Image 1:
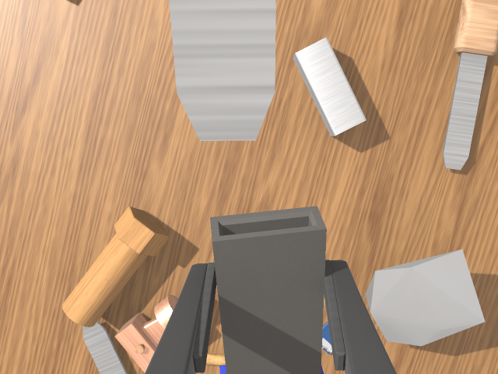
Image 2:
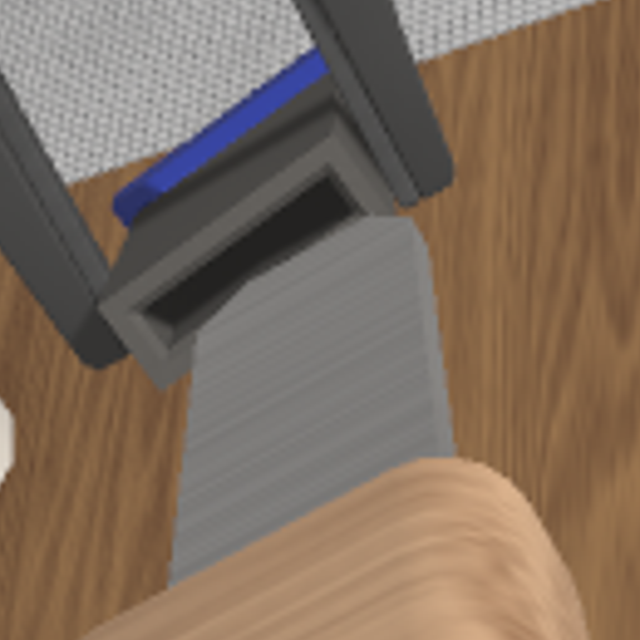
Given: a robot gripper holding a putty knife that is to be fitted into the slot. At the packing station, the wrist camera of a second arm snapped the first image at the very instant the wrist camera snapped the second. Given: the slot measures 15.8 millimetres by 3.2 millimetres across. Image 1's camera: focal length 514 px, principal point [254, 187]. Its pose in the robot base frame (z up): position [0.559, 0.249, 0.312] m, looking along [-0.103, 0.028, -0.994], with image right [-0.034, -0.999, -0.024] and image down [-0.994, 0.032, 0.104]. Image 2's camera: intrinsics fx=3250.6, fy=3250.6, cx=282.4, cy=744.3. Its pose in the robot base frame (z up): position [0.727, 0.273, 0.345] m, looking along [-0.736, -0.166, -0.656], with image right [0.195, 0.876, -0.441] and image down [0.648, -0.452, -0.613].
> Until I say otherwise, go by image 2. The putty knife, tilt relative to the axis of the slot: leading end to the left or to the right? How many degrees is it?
1° left

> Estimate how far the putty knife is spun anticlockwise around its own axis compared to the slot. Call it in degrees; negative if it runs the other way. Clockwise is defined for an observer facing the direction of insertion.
-7

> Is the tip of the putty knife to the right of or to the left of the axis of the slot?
right

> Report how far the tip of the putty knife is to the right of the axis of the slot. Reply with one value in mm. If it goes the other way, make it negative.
4.6

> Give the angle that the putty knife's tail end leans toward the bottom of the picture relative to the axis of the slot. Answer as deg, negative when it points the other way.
5

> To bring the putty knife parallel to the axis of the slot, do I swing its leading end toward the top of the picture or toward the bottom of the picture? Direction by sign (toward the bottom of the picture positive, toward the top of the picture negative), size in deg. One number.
5

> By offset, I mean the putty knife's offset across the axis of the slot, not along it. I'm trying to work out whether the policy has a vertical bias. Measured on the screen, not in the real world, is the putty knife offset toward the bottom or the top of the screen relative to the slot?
Top
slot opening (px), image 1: [266, 223]
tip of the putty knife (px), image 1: [227, 139]
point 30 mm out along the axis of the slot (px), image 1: [261, 57]
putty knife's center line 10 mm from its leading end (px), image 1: [225, 77]
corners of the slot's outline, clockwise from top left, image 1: [221, 222], [308, 213], [312, 223], [223, 233]
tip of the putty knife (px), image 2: [311, 256]
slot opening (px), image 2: [245, 264]
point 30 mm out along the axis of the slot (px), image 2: [230, 350]
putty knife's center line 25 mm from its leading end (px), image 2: [311, 372]
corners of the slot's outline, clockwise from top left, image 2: [138, 313], [326, 176], [354, 214], [166, 351]
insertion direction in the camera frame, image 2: [0.02, -0.31, 0.95]
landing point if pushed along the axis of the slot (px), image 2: [314, 214]
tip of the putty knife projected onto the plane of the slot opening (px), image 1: [234, 226]

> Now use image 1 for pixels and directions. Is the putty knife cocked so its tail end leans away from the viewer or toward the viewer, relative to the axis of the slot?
away

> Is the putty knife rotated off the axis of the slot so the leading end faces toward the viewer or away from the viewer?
toward
